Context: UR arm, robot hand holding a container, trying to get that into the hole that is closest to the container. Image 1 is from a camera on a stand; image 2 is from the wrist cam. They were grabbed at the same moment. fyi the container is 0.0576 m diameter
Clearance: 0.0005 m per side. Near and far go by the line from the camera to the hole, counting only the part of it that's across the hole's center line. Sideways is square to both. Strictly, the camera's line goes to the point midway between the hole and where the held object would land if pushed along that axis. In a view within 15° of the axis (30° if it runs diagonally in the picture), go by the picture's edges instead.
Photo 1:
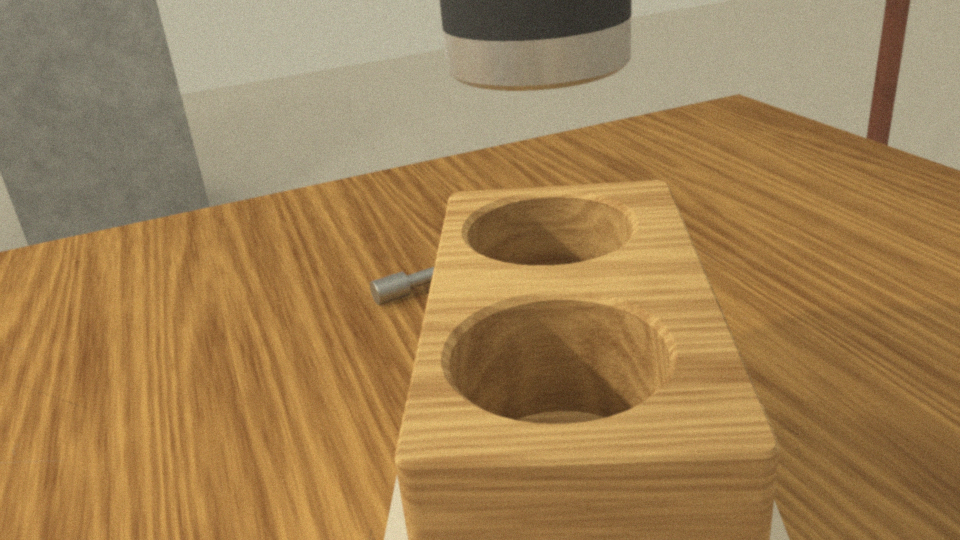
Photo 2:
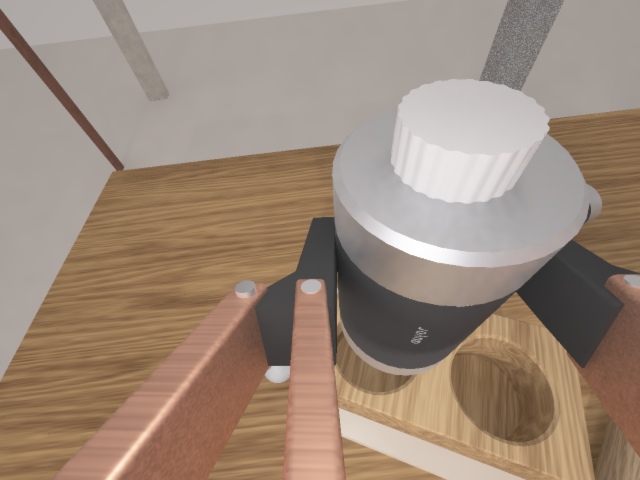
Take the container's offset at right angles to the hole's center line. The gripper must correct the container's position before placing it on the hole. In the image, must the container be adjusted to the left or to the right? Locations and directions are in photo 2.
To the left

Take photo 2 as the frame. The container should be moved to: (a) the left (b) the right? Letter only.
a

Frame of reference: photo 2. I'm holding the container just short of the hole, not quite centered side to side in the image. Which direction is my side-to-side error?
Rightward.
